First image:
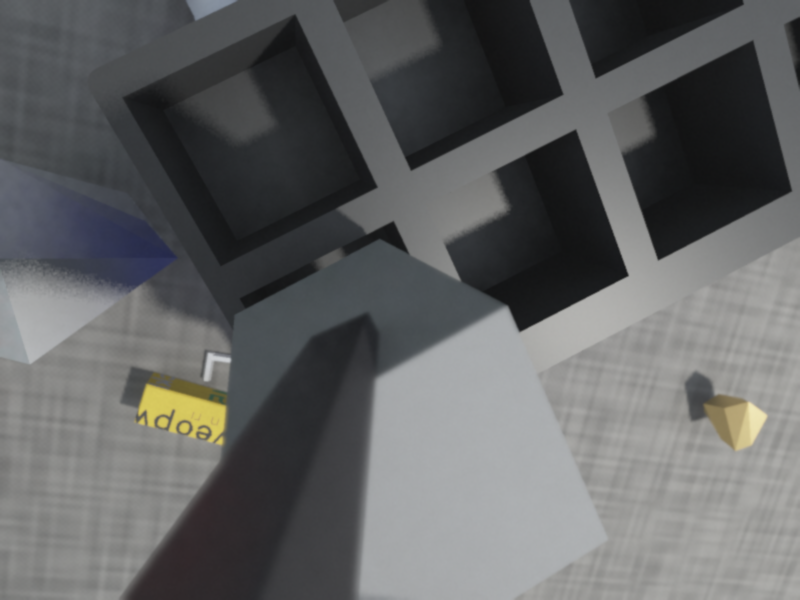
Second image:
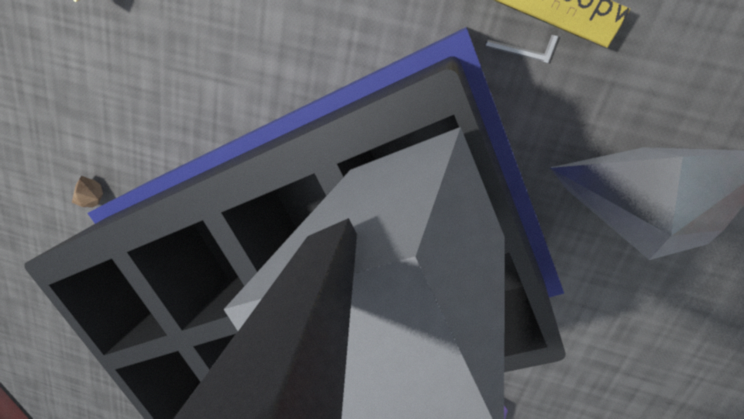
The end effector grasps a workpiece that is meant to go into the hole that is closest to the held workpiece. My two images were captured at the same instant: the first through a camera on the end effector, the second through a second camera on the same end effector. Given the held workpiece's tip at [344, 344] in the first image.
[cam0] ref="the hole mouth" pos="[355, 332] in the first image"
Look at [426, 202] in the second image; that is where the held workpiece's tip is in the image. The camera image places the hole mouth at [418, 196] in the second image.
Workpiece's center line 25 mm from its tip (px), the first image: [362, 375]
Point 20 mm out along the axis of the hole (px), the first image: [363, 356]
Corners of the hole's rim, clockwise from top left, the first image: [239, 298], [393, 220], [461, 362], [319, 436]
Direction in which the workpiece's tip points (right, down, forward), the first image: [-0.24, -0.21, 0.95]
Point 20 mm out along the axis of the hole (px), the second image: [411, 220]
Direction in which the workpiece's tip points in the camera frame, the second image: [0.26, -0.42, 0.87]
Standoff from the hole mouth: 7 mm
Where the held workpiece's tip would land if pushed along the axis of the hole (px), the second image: [427, 195]
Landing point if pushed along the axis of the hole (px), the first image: [342, 335]

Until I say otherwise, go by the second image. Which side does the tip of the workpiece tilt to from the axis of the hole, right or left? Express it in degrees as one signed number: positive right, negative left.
4

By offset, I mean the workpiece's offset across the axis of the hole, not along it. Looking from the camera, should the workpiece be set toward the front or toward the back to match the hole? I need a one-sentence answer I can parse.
It should be set toward the back.

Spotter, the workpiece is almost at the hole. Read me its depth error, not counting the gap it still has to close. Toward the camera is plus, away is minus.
+1 mm

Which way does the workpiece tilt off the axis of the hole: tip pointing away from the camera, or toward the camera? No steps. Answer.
Toward
